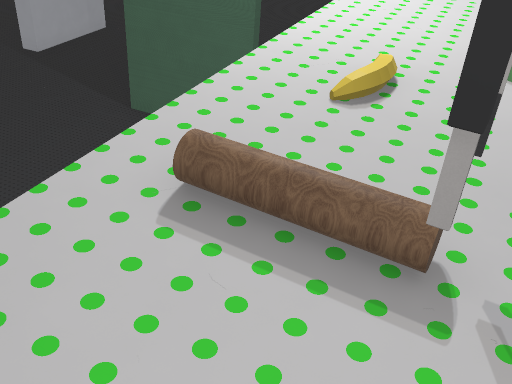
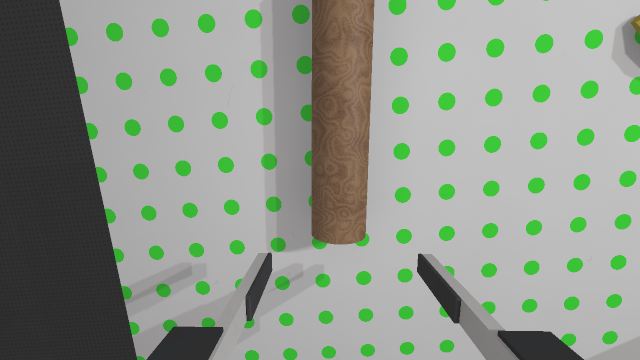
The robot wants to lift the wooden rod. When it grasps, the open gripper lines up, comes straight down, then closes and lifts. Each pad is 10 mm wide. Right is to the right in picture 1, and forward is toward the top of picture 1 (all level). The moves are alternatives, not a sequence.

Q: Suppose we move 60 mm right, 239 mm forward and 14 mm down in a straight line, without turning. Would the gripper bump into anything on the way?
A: No

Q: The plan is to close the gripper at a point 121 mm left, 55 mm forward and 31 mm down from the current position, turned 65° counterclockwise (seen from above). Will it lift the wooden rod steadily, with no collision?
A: No.

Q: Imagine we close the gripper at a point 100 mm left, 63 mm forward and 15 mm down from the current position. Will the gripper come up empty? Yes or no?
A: Yes

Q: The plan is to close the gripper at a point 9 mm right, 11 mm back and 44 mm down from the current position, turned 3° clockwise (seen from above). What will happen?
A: The fingers miss it, and close on air.

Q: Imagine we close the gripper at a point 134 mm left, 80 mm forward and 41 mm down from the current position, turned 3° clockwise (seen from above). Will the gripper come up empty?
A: No

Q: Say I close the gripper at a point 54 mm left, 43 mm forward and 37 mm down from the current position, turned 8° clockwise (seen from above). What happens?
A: It's held firmly, and lifts cleanly.

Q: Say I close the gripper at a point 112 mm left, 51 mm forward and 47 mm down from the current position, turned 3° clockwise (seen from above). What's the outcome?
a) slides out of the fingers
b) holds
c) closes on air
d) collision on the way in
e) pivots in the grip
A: b
